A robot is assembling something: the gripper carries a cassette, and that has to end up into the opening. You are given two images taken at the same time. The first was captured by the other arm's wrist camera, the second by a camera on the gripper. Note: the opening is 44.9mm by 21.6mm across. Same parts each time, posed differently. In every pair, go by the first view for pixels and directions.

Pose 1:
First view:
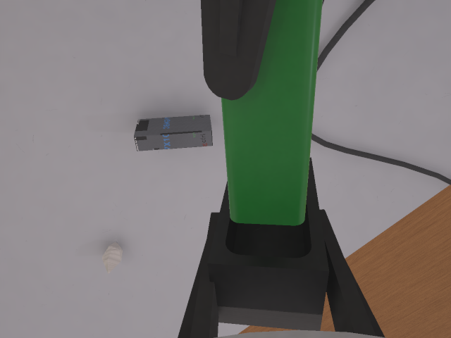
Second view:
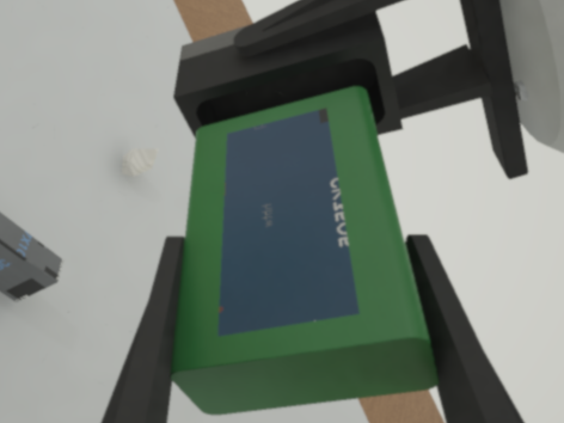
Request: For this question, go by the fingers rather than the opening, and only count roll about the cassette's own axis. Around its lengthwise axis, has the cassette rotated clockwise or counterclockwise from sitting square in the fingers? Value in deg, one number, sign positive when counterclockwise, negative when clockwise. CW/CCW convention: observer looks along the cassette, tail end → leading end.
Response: 16.9
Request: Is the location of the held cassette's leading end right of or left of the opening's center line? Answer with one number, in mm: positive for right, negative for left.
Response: -0.2

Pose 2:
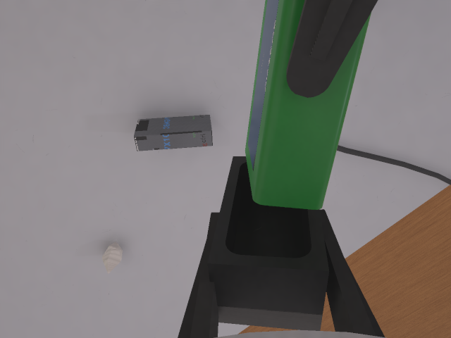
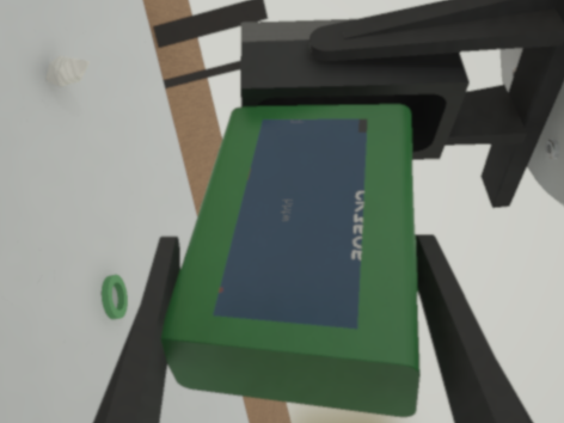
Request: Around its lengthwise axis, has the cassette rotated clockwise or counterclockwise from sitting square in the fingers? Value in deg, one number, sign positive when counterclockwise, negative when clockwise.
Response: 7.2
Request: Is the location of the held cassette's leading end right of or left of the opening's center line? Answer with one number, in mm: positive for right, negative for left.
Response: 2.2

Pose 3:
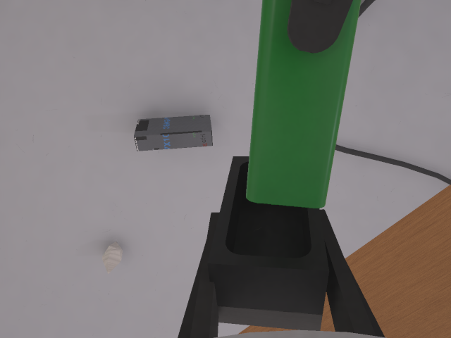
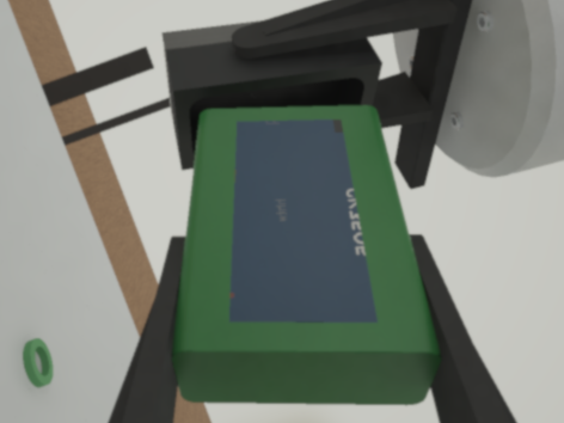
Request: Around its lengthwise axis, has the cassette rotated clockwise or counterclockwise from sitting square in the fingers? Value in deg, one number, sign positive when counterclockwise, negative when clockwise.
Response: 0.0
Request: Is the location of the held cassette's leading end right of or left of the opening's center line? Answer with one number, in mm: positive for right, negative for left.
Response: 3.0
